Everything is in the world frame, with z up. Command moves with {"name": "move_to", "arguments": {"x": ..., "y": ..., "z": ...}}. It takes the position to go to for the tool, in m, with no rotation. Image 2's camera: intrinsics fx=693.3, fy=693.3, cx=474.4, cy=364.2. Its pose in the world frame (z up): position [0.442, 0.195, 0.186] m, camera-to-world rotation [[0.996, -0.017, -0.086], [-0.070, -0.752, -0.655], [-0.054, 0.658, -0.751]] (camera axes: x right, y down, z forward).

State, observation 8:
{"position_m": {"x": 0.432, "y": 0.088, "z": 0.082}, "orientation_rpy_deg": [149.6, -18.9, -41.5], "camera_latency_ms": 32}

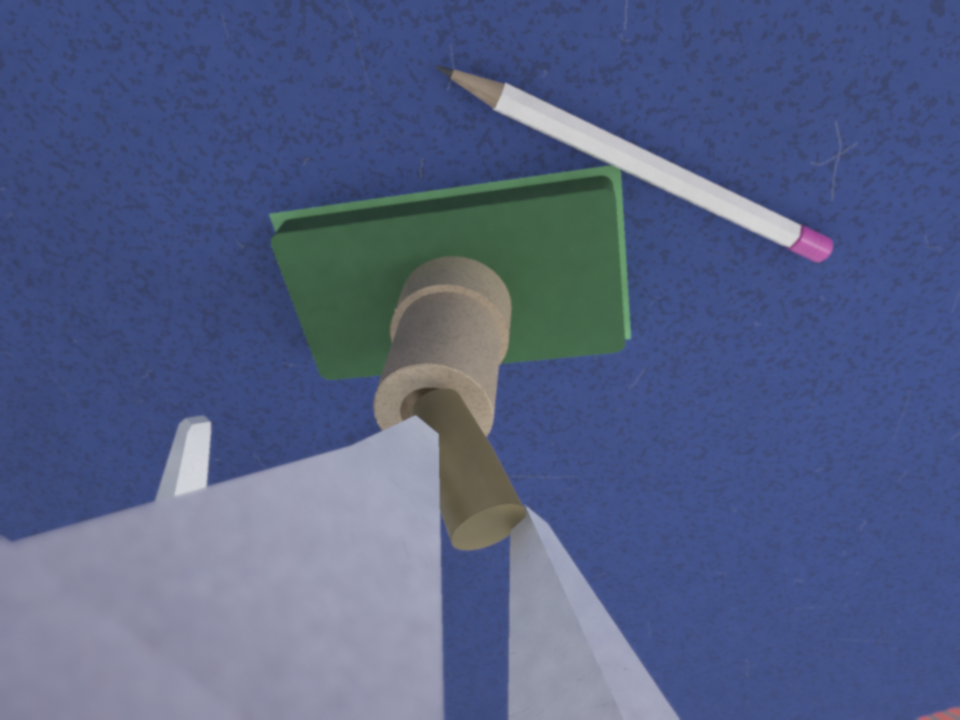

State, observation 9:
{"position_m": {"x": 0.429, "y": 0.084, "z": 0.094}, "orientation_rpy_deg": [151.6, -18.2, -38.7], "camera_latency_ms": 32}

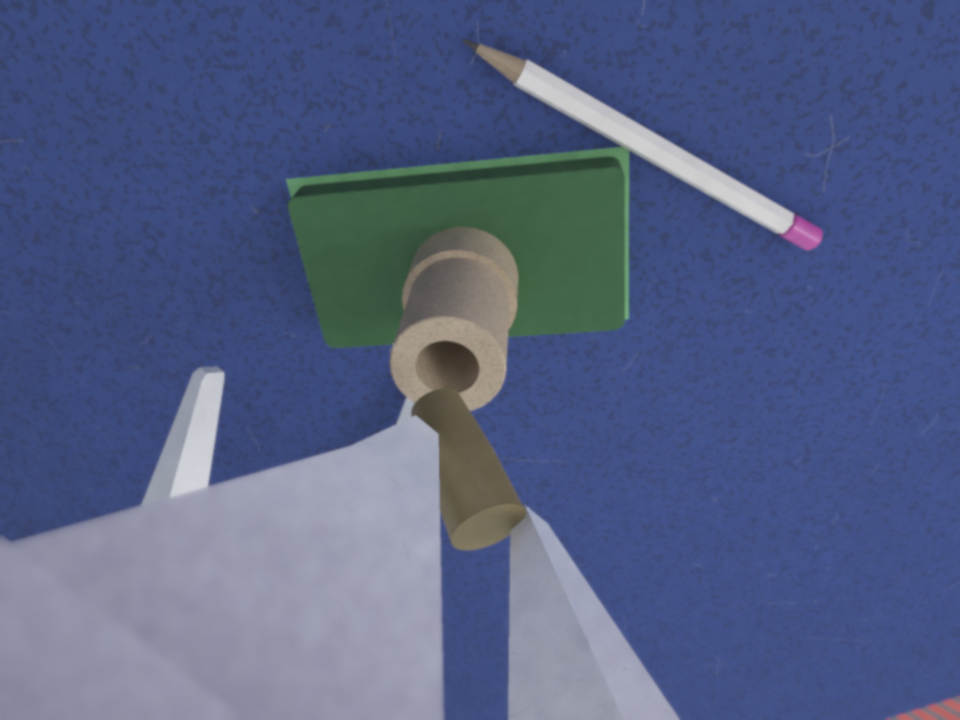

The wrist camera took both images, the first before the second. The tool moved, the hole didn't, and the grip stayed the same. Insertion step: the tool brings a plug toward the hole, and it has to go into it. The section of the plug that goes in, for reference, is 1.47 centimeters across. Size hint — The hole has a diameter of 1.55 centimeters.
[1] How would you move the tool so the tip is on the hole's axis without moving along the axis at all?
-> {"name": "move_to", "arguments": {"x": 0.430, "y": 0.084, "z": 0.094}}
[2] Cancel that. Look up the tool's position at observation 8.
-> {"x": 0.432, "y": 0.088, "z": 0.082}
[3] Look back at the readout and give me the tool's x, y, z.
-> {"x": 0.429, "y": 0.084, "z": 0.094}
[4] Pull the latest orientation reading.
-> [151.6, -18.2, -38.7]
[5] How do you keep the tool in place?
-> {"name": "move_to", "arguments": {"x": 0.429, "y": 0.084, "z": 0.094}}
